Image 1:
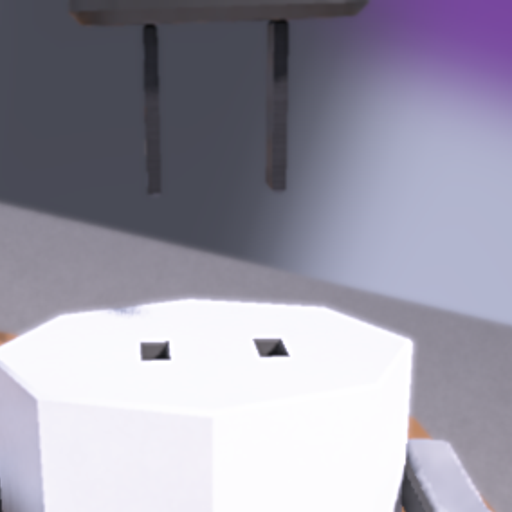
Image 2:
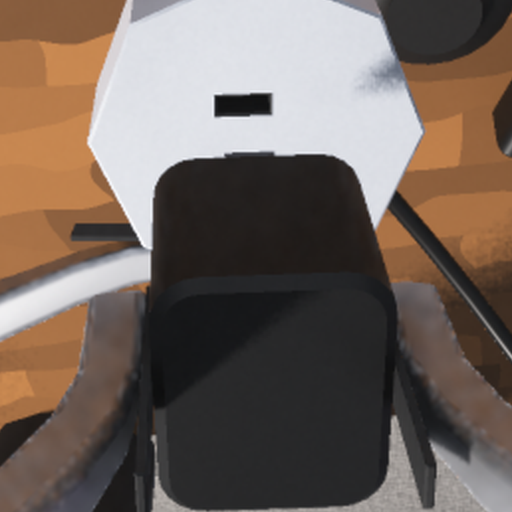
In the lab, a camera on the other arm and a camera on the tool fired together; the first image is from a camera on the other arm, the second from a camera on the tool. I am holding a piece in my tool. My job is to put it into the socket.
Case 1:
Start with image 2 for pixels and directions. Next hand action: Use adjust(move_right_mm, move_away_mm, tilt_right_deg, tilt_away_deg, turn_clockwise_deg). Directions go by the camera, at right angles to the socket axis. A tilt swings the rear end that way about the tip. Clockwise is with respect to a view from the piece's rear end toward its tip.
adjust(0.0, -0.3, 0, 0, 0)
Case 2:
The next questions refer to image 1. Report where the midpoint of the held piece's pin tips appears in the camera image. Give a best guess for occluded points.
(214, 192)
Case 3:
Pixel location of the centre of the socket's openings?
(212, 349)
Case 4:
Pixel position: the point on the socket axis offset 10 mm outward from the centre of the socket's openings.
(212, 258)
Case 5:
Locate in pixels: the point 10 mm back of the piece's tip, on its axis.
(214, 90)
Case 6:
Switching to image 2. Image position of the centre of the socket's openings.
(244, 147)
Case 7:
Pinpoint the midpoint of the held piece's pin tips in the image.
(249, 201)
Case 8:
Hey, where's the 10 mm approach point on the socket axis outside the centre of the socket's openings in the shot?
(247, 177)
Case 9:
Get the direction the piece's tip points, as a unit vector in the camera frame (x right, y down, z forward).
[-0.01, -0.53, 0.85]
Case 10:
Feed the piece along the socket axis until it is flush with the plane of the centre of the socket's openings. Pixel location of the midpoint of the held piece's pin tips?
(244, 149)
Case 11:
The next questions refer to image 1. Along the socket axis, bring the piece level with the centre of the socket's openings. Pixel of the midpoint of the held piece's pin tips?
(215, 349)
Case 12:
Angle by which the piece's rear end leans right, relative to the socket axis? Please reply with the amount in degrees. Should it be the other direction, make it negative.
0
